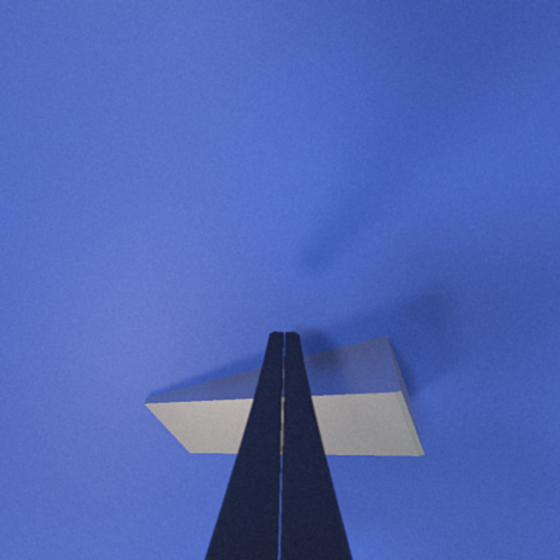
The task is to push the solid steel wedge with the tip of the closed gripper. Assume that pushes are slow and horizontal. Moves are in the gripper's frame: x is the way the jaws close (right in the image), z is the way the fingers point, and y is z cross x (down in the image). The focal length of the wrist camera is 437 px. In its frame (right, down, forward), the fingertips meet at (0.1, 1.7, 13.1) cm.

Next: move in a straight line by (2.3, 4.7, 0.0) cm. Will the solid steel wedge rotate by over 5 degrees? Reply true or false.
true
